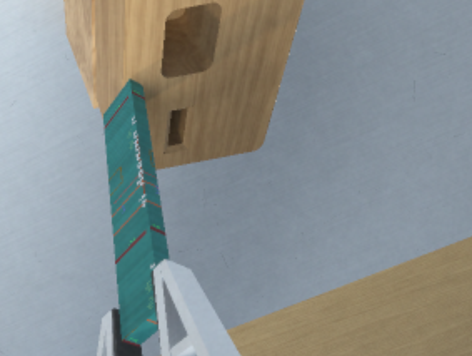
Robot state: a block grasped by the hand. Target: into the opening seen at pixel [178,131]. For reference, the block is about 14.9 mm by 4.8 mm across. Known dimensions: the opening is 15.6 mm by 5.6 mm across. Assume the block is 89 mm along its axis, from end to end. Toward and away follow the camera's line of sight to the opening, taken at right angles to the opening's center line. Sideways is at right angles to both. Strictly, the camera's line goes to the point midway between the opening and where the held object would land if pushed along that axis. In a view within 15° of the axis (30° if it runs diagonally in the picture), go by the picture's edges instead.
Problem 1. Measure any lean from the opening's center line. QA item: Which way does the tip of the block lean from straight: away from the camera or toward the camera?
The tip leans 9° away from the camera.
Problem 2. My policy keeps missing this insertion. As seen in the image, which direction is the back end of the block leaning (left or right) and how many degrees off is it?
Left, 7 degrees
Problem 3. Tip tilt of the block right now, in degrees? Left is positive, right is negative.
-7°
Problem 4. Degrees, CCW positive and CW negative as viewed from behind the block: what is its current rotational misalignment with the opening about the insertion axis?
-34°
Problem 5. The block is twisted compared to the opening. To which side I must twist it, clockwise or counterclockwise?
Counterclockwise
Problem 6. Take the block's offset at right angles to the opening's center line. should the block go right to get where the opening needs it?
yes
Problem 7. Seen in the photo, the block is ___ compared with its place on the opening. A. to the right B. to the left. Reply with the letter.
B
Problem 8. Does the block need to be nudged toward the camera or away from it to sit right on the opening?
Away from it
